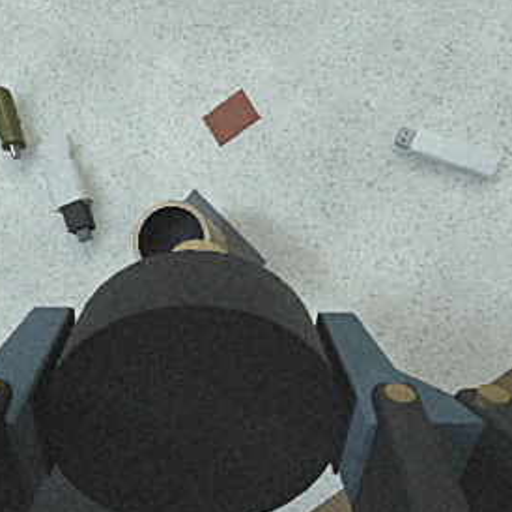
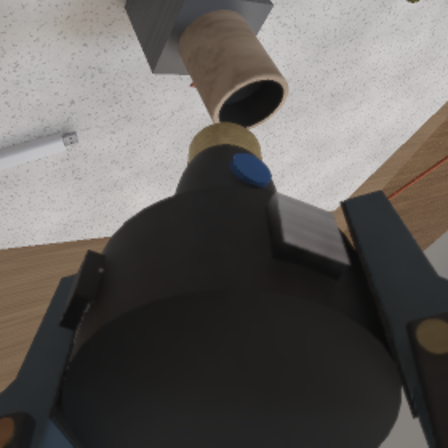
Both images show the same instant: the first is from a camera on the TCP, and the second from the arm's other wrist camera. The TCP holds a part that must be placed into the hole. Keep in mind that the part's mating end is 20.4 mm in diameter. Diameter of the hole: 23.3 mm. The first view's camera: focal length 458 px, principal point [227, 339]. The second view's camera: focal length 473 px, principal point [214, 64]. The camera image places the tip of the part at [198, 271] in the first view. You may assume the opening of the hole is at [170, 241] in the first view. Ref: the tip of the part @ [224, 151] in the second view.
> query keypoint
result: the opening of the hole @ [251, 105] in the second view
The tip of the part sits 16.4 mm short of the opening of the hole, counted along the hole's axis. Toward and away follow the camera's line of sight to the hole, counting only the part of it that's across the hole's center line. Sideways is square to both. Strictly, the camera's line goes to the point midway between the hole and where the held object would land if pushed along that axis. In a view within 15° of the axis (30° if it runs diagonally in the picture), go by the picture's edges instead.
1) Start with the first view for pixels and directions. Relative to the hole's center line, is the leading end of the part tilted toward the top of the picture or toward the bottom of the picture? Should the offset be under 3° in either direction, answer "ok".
up

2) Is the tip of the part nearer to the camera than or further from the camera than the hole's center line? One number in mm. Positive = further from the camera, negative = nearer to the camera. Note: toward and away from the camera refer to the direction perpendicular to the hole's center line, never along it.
-17

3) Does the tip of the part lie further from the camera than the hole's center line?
no

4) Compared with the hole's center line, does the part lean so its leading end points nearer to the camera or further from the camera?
further

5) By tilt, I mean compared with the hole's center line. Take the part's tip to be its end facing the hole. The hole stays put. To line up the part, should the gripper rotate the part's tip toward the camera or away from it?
Rotate the tip 23.5° toward the camera.
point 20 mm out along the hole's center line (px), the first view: [150, 231]
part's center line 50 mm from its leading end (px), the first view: [196, 373]
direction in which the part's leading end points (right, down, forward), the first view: [-0.05, -0.54, 0.84]
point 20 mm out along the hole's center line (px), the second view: [280, 154]
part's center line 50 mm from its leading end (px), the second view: [228, 306]
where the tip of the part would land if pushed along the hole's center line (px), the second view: [203, 109]
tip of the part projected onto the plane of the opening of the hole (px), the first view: [210, 275]
